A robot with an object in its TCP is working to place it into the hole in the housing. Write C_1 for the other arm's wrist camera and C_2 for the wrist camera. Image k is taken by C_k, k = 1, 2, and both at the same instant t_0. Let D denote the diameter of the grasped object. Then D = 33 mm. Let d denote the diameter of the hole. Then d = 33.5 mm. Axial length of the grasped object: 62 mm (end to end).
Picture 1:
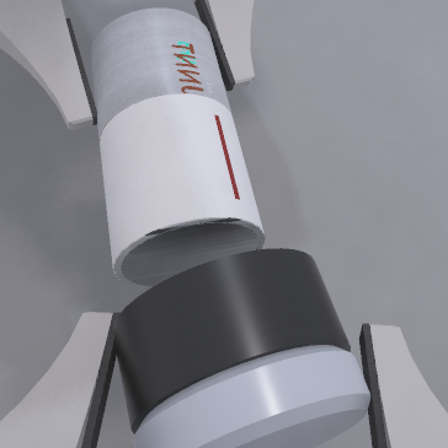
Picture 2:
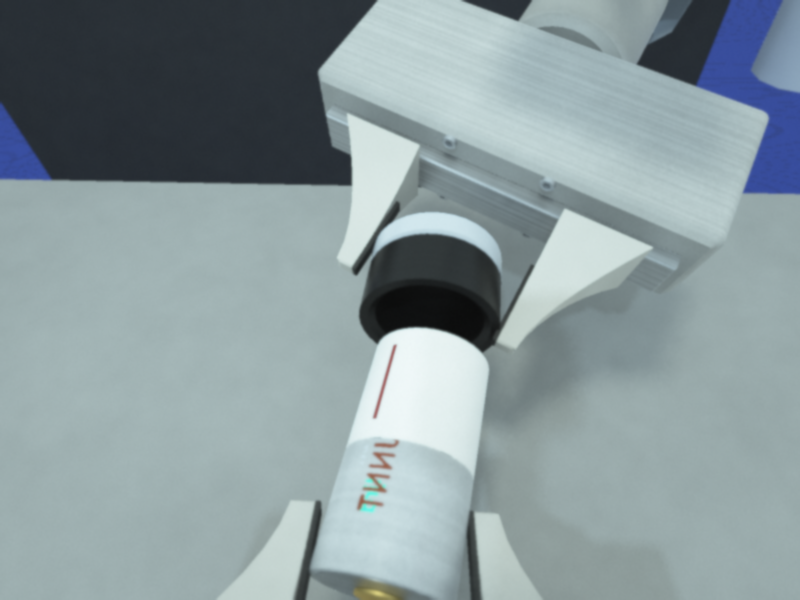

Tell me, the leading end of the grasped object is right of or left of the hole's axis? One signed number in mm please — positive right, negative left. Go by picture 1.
-2.7
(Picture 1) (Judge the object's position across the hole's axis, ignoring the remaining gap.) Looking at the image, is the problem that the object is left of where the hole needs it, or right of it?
It's left of it.
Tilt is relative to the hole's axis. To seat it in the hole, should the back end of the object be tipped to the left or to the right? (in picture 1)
left
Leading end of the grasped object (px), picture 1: (191, 257)
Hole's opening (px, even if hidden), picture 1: (218, 302)
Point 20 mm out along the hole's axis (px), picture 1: (192, 216)
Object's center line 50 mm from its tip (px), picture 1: (158, 81)
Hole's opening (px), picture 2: (428, 325)
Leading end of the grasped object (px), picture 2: (432, 361)
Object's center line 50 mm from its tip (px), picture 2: (391, 541)
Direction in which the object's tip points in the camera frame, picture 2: [0.22, -0.76, 0.61]
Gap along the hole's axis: 11.6 mm
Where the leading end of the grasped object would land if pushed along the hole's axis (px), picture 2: (435, 329)
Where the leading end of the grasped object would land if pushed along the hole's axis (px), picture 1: (206, 308)
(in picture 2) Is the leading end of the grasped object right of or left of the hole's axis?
Right
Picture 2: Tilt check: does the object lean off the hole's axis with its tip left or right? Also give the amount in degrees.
Right, 5°
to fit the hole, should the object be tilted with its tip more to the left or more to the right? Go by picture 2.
left
